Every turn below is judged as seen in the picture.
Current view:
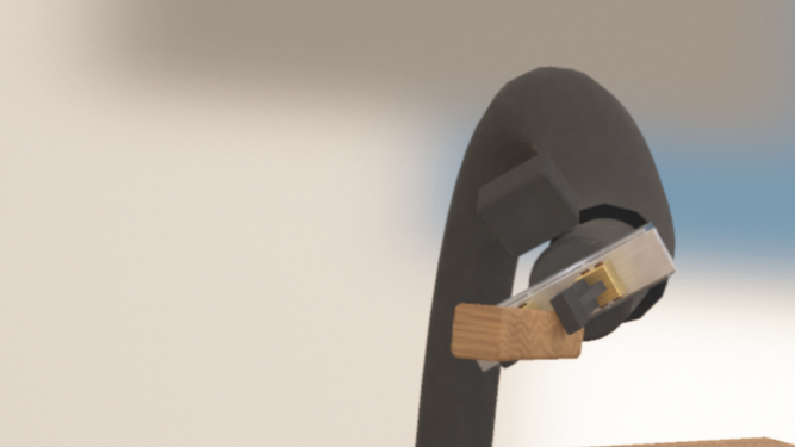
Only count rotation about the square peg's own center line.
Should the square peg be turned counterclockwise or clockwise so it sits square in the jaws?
counterclockwise
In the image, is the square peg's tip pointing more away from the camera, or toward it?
toward
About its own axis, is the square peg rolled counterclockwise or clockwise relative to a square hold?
clockwise
